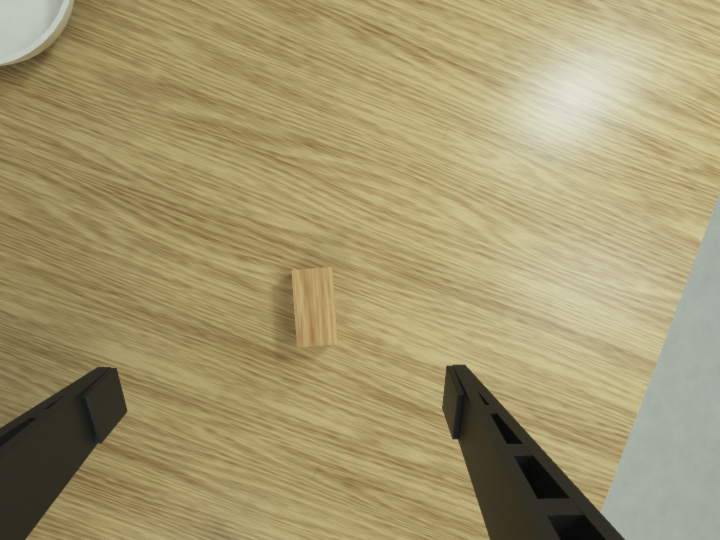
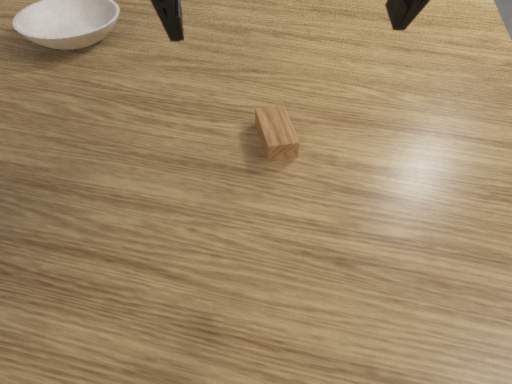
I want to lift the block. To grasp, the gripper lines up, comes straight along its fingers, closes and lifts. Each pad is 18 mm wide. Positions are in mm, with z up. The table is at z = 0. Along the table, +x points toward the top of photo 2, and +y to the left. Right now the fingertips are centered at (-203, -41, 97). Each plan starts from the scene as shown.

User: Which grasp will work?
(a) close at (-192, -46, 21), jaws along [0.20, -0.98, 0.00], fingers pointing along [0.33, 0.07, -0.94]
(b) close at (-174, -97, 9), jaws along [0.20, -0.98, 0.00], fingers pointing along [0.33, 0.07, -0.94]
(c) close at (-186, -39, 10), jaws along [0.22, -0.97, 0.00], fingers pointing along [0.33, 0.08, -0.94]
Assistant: (c)
